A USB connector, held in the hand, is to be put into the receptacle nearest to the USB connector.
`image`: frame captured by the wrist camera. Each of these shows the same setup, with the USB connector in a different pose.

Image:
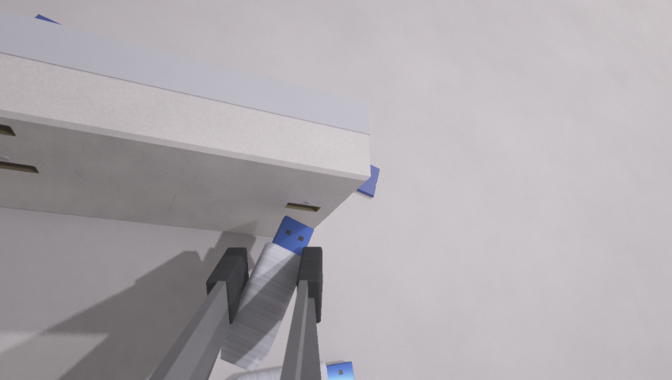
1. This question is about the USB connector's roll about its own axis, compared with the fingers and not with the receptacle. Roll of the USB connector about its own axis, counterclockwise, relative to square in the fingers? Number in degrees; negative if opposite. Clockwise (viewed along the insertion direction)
-24
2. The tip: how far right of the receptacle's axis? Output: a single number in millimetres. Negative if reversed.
-1.4
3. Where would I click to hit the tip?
(298, 223)
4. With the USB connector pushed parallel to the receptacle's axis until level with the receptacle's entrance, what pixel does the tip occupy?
(299, 211)
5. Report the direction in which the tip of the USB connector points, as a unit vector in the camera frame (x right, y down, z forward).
[0.33, -0.82, 0.47]

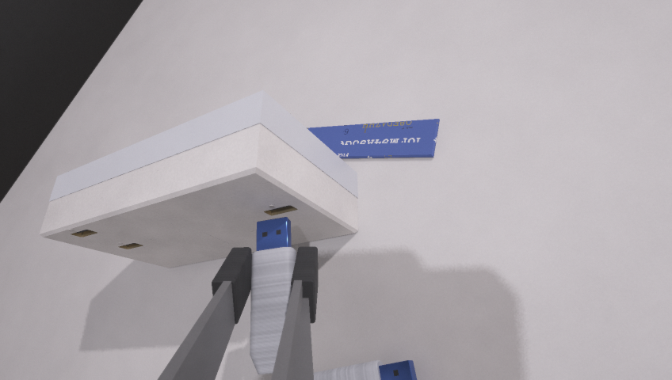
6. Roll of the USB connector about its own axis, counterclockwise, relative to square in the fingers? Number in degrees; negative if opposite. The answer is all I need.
13
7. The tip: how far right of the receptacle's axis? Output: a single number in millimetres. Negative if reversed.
-2.3
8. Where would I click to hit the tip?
(273, 221)
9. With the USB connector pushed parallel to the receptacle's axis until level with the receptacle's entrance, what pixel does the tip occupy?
(274, 211)
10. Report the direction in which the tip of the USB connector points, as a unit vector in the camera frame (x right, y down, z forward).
[-0.08, -0.89, 0.46]

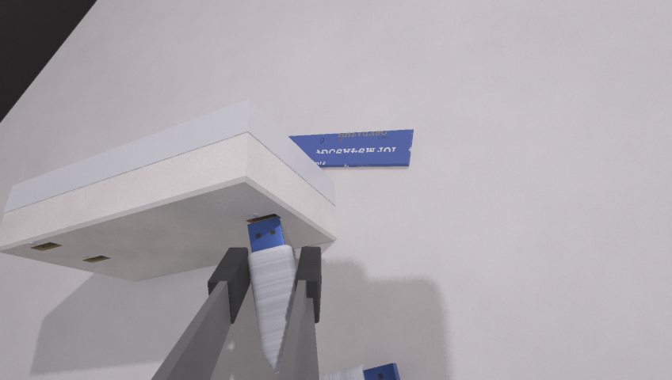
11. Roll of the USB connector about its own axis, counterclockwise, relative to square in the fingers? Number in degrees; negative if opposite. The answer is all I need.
1
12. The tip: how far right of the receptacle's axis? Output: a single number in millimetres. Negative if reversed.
0.2
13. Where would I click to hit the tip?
(264, 222)
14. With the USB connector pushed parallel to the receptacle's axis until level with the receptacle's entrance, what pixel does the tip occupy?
(264, 219)
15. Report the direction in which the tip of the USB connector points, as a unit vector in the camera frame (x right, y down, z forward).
[-0.26, -0.84, 0.48]

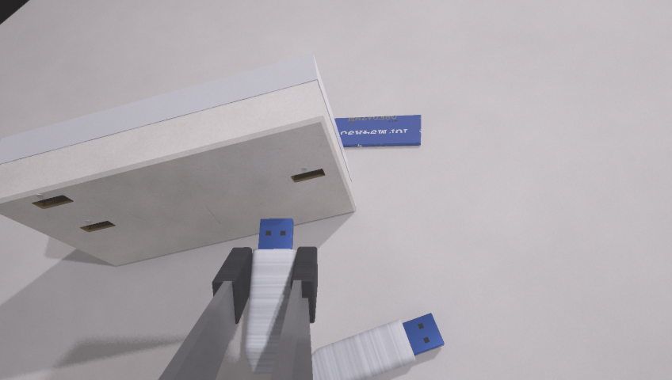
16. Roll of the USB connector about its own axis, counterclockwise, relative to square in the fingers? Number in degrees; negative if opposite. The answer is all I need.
0
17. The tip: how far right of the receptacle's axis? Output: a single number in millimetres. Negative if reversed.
-13.4
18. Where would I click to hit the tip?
(277, 220)
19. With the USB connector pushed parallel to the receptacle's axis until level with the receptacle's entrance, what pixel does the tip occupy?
(274, 186)
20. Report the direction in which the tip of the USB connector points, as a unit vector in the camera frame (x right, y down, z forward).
[-0.01, -0.91, 0.42]

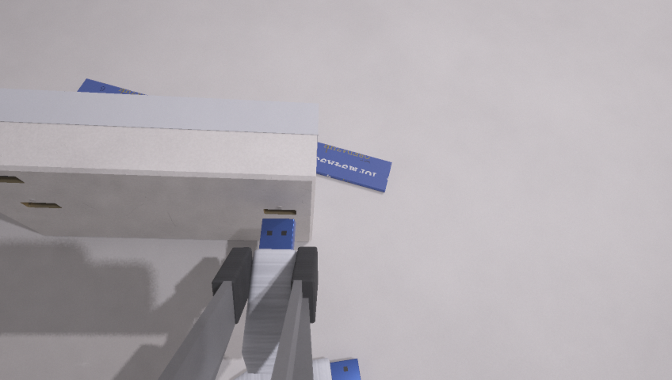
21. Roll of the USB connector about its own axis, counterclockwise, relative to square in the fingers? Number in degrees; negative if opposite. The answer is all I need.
3
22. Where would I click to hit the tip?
(279, 220)
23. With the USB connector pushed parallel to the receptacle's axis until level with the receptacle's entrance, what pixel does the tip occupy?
(280, 206)
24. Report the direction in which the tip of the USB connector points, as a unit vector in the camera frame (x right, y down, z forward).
[0.03, -0.91, 0.42]

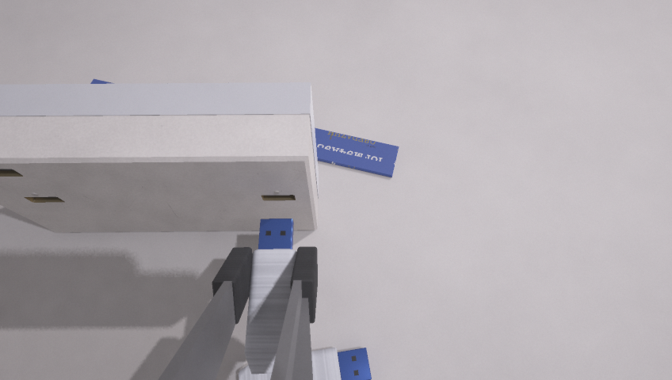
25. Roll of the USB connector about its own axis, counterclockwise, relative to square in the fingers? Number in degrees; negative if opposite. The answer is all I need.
0
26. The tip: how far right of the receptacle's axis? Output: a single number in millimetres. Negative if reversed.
0.0
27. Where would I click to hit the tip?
(277, 220)
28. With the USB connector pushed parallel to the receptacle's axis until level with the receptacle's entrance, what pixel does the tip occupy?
(278, 197)
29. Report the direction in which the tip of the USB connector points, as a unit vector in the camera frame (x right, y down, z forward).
[-0.01, -0.91, 0.42]

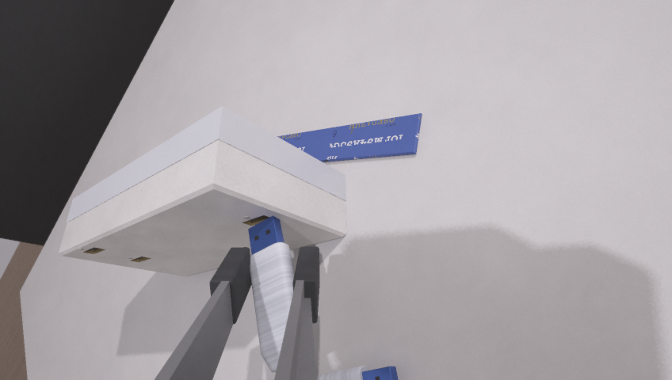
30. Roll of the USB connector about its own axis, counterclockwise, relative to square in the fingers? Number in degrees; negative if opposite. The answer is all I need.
29
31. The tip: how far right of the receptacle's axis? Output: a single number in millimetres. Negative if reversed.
2.4
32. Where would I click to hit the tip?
(263, 223)
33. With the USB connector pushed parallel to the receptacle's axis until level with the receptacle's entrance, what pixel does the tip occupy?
(264, 219)
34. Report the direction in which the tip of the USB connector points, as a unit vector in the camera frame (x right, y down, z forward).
[-0.24, -0.80, 0.55]

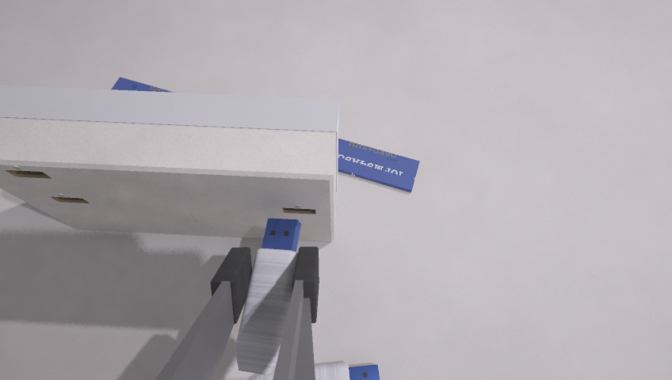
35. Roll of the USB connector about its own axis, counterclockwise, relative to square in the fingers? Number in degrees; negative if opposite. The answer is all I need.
13
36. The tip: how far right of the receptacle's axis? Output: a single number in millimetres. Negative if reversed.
-5.1
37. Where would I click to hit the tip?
(284, 220)
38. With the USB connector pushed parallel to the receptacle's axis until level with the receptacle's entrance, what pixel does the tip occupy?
(286, 208)
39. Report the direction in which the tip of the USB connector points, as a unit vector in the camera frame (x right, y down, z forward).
[0.13, -0.91, 0.40]
